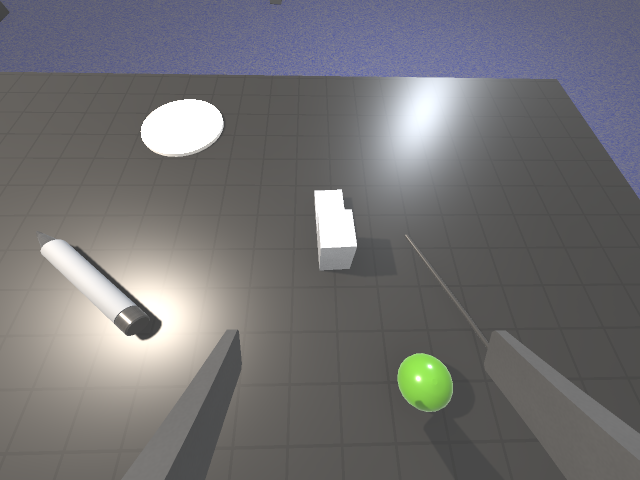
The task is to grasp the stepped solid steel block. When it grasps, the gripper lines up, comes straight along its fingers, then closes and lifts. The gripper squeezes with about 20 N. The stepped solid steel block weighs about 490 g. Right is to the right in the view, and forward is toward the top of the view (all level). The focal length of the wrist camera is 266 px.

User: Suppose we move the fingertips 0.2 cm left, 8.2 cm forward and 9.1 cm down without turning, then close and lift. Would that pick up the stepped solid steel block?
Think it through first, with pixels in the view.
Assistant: Open fingertips: (279, 249) and (391, 250)
Their height above the table: 3.3 cm
Way in: clear.
The fingers overlap it by 1.4 cm from their tips.
Width at the pads: 2.8 cm
Once gripped, the pads press on it head-on.
Weight: about 490 g
Center of mass: (333, 232)
The pads can hold that.
Answer: Yes

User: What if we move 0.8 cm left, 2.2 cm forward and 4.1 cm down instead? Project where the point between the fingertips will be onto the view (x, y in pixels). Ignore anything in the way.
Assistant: (334, 312)

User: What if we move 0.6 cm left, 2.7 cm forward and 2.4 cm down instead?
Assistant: (340, 294)
